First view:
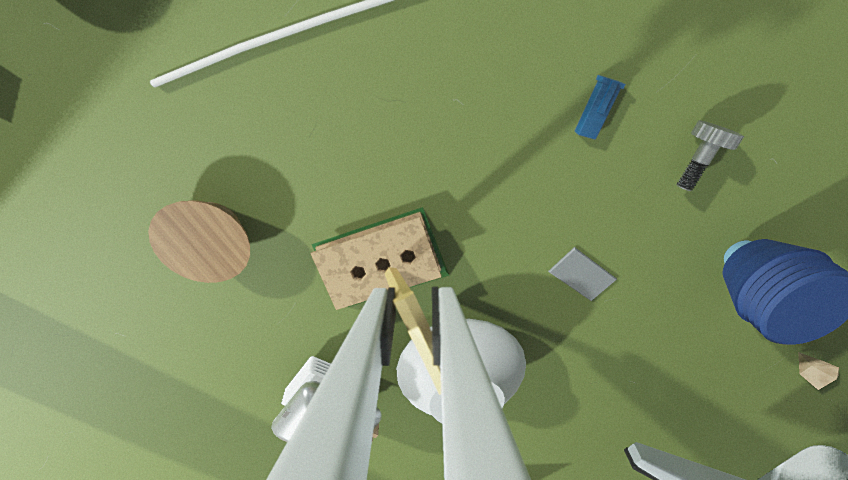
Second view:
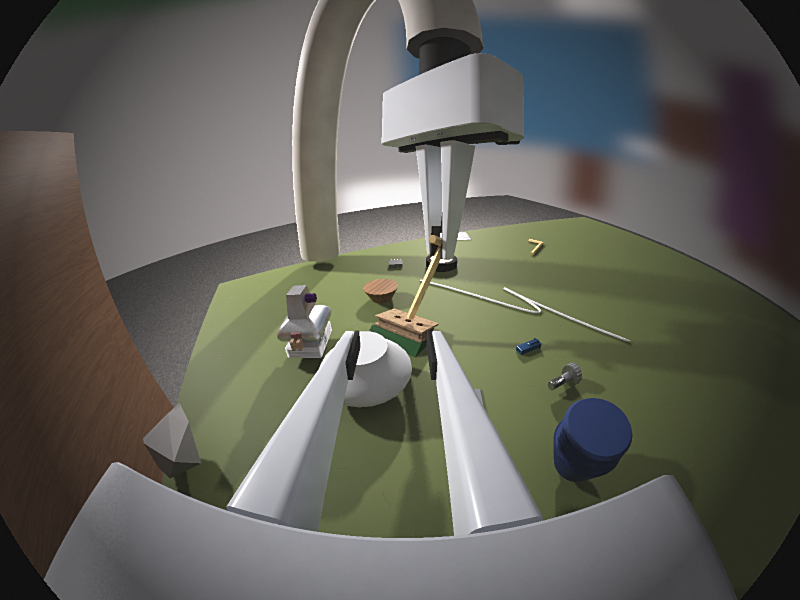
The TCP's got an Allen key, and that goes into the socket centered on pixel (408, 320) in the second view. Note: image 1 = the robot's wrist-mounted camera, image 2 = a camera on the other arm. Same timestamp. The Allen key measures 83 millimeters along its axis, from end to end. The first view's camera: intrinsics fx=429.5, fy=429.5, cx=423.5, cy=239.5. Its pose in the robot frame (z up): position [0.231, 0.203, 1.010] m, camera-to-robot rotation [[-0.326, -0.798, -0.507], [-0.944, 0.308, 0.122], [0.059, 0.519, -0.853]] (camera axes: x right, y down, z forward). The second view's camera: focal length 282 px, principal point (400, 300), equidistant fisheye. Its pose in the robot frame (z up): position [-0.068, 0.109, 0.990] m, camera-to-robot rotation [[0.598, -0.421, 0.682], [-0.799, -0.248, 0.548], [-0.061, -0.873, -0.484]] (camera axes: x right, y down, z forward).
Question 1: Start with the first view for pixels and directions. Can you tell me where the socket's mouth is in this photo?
(383, 265)
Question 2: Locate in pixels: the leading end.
(392, 274)
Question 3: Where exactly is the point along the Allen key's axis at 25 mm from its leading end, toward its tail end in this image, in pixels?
(395, 281)
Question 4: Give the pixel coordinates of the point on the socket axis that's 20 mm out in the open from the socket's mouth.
(378, 281)
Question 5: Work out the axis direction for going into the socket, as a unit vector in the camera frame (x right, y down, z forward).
[0.02, -0.31, 0.95]
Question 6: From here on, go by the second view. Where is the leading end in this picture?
(409, 318)
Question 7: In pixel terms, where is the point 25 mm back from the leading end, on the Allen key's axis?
(420, 295)
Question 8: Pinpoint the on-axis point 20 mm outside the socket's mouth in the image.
(410, 301)
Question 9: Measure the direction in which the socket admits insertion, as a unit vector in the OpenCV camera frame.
[-0.09, 0.95, 0.30]
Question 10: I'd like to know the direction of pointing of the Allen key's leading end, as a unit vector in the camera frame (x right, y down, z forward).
[-0.38, 0.88, 0.27]
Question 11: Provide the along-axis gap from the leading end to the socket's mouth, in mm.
5
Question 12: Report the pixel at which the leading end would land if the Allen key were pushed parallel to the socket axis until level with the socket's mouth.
(409, 322)
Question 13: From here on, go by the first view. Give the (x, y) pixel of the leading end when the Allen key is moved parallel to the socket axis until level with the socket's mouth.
(393, 270)
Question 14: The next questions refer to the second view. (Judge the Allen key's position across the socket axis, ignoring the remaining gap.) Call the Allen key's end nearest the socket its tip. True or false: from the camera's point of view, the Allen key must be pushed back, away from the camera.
True
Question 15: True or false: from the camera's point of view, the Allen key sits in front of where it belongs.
True
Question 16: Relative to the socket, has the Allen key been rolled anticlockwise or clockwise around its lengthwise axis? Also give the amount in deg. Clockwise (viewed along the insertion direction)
5° anticlockwise
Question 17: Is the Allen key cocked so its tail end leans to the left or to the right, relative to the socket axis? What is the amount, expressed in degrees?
17° right
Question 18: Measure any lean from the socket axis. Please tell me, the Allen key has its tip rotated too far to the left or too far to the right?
Too far to the left.
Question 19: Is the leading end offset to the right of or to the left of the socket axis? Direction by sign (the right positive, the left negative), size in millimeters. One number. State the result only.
1
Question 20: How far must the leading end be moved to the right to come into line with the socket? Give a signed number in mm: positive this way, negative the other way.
-1
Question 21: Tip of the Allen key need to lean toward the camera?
No
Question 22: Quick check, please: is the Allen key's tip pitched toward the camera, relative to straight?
Yes
